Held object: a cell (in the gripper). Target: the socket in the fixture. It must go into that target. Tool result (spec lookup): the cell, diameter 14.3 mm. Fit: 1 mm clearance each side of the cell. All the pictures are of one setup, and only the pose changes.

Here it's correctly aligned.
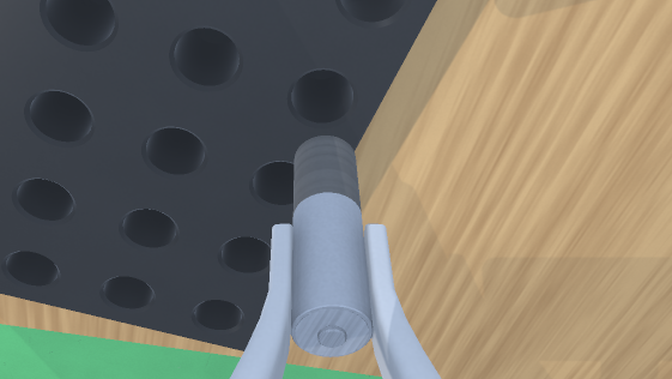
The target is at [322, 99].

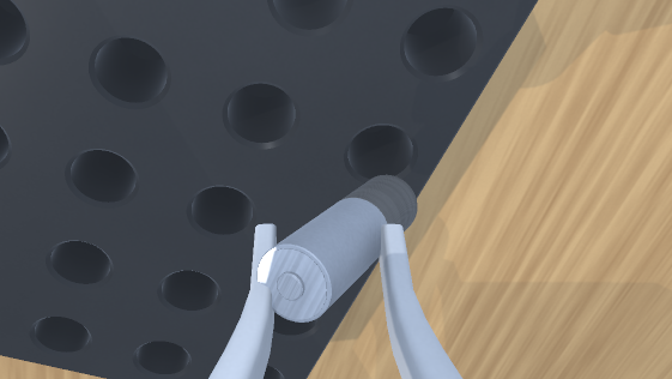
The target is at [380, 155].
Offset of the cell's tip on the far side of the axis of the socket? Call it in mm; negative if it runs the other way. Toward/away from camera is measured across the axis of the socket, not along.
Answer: +3.8

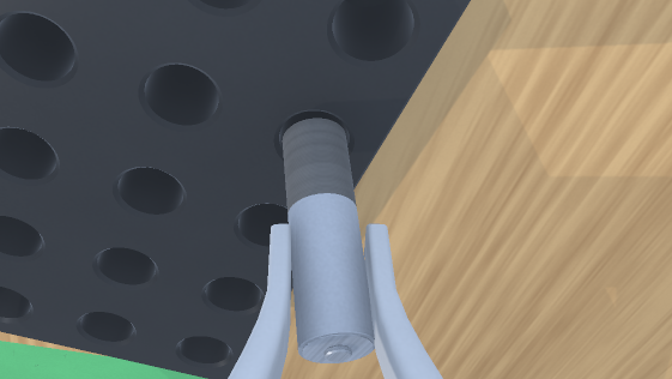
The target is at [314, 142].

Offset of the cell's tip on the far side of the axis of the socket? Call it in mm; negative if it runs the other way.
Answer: -3.4

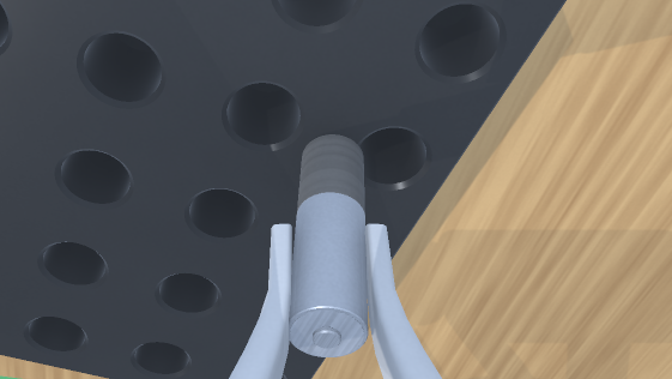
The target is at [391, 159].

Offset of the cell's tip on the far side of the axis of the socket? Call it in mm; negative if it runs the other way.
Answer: -2.7

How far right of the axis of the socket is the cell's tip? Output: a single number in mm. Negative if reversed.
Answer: -13.5
